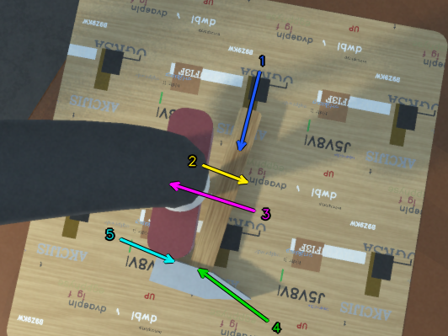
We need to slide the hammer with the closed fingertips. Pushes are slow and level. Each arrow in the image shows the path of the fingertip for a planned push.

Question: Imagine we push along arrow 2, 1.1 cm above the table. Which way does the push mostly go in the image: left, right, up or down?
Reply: right

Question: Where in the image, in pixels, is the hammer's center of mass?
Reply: (196, 270)

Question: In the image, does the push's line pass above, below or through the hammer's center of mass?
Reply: Above it

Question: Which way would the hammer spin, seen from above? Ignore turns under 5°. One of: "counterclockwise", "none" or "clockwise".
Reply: clockwise
